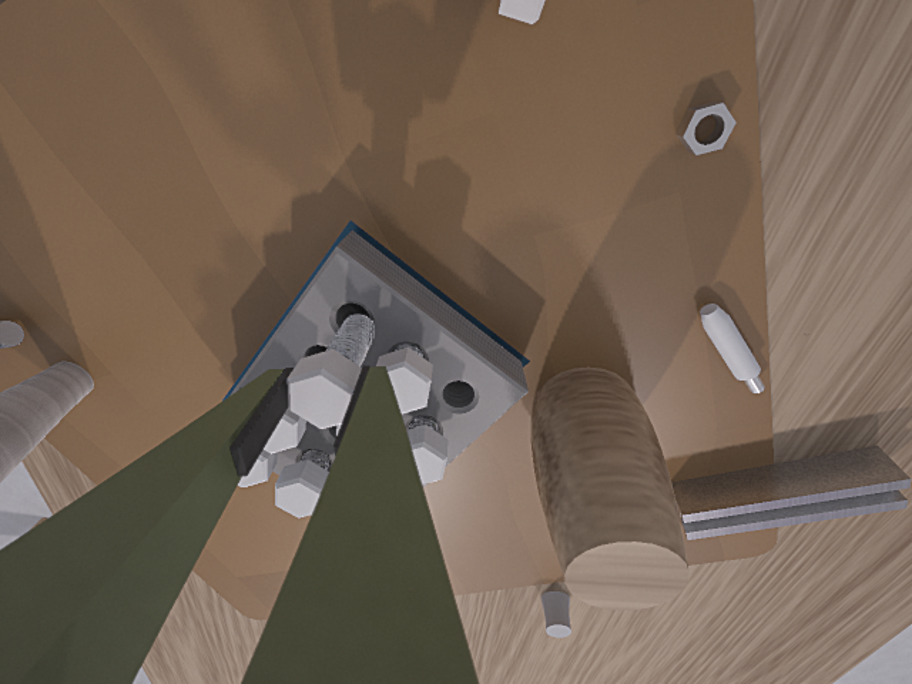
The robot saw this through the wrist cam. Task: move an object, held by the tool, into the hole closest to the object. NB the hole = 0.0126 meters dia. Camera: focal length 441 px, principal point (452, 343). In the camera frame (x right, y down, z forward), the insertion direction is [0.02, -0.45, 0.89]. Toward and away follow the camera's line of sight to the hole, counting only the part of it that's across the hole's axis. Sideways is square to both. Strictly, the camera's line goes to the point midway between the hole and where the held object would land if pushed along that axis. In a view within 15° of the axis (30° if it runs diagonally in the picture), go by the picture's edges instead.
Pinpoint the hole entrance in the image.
(351, 321)
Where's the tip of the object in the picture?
(359, 328)
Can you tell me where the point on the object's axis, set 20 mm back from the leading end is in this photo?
(343, 358)
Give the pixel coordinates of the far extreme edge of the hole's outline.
(344, 335)
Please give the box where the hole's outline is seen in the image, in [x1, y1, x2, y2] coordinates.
[334, 304, 369, 337]
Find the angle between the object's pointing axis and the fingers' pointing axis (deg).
7.6
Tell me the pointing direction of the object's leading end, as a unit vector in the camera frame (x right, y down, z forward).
[0.08, -0.51, 0.86]
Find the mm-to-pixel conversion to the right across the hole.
2.9
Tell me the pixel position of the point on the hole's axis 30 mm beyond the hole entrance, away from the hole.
(329, 363)
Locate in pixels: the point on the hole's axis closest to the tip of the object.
(351, 322)
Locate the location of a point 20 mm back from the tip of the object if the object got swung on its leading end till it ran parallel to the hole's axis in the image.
(346, 354)
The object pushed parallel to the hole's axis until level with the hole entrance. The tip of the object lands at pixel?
(360, 327)
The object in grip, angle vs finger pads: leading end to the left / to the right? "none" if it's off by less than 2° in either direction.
Right
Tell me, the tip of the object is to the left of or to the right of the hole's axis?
Right
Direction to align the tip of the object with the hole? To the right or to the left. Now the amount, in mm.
3.5 mm left
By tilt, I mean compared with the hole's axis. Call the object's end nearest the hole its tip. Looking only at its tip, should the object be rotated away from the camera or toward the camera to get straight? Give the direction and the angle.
Away from the camera, 4.8°
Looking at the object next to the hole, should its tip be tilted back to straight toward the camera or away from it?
Its tip should be tilted back away from the camera.
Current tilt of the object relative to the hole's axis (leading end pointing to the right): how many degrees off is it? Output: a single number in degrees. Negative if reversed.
0.9
